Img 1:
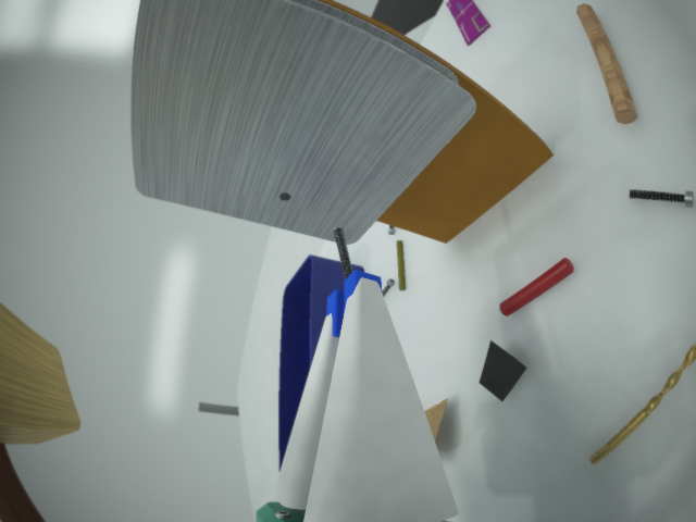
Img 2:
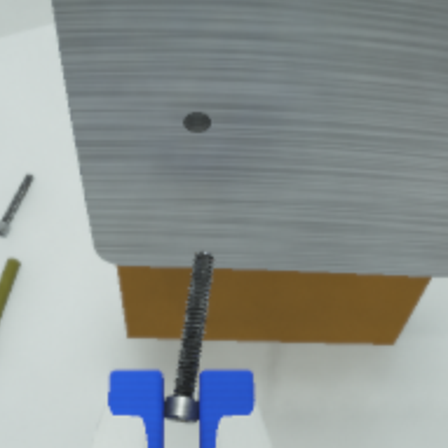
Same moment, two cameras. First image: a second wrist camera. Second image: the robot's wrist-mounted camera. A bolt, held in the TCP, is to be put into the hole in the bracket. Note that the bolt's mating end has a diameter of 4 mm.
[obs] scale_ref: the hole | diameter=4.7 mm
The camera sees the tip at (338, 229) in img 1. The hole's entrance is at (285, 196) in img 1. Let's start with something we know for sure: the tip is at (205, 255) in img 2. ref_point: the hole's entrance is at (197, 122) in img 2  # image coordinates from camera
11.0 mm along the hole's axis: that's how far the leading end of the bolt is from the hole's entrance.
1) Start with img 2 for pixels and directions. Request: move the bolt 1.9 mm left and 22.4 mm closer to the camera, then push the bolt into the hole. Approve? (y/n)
No. Swing the bolt's back end 7° right and 15° closer to the camera, pivoting on its tip. Then make that move, and guide it straight in.
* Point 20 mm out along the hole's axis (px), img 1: (280, 237)
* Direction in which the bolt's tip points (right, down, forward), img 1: [-0.22, -0.93, 0.31]
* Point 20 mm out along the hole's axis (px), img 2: (194, 211)
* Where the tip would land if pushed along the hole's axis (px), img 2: (205, 210)
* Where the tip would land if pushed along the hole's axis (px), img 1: (337, 208)
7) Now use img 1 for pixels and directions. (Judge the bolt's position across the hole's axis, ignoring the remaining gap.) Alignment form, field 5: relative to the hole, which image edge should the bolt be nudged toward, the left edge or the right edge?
Left edge
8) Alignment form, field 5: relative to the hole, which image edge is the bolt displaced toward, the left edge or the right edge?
Right edge
